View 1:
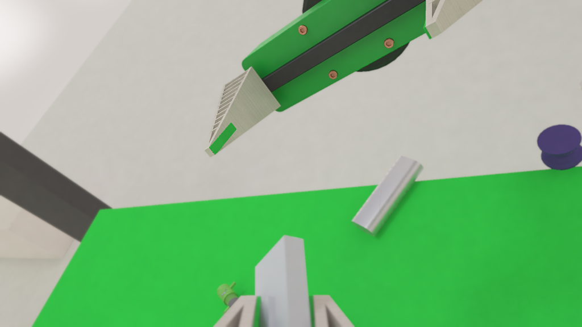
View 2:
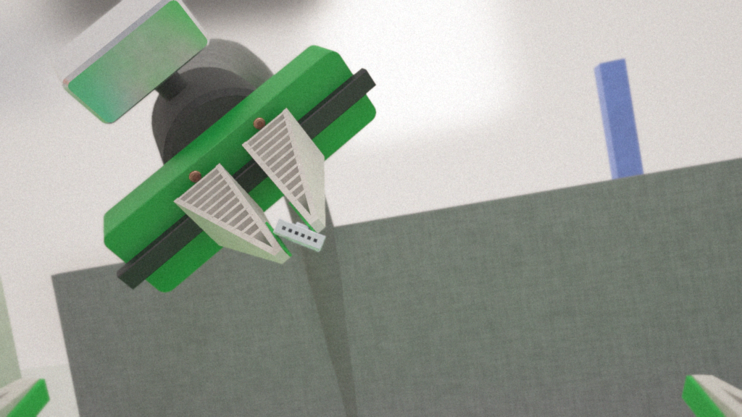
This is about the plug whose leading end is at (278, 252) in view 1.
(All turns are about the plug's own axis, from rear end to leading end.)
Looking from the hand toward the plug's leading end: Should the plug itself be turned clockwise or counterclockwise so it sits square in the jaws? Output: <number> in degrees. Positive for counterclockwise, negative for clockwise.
28
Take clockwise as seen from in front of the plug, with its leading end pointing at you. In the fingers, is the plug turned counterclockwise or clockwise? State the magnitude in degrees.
counterclockwise, 28°
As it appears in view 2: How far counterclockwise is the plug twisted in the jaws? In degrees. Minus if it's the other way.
28
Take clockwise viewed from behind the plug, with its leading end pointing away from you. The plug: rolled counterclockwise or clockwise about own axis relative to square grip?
clockwise
